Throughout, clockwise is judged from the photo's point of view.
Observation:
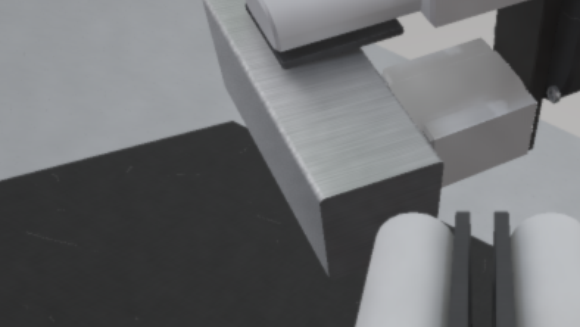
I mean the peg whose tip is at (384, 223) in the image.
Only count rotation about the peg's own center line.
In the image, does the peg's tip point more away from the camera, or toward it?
Toward
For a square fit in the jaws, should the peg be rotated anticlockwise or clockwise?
Anticlockwise
